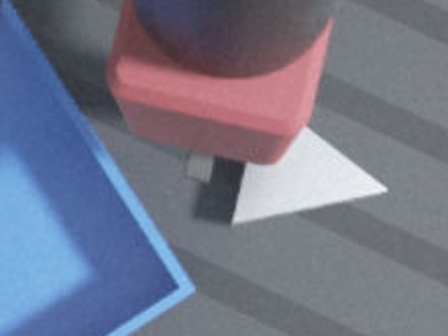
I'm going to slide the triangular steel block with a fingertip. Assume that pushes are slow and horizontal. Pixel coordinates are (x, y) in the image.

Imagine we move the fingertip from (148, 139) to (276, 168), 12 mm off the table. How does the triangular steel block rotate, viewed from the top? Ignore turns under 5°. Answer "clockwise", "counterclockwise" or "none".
none
